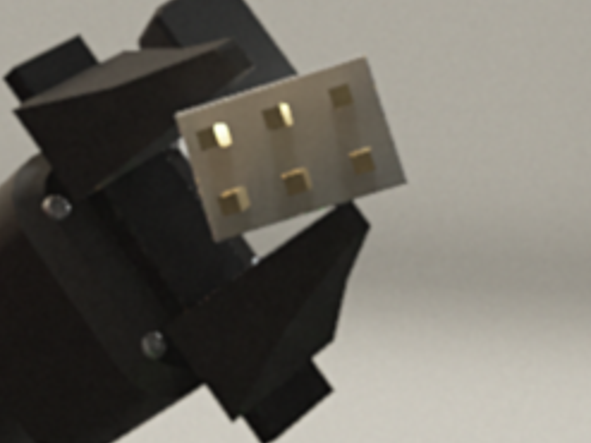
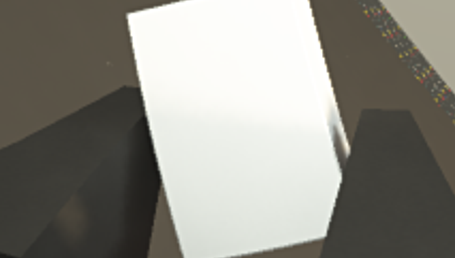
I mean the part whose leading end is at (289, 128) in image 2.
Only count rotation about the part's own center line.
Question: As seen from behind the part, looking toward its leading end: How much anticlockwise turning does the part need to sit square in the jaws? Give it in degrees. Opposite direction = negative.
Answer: -18
